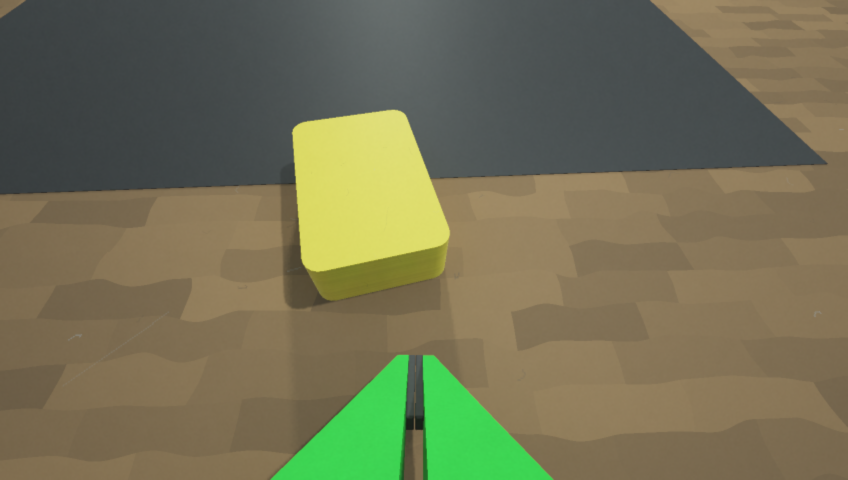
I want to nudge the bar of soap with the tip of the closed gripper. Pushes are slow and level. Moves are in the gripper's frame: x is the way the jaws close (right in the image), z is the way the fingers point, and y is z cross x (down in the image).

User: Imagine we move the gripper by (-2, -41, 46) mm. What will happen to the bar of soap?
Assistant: It slides, and turns counterclockwise by about 10° (seen from above).

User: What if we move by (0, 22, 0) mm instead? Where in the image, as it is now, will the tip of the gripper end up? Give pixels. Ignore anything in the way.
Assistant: (414, 414)

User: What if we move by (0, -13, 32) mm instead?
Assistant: (416, 287)

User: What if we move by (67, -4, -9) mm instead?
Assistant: (633, 369)
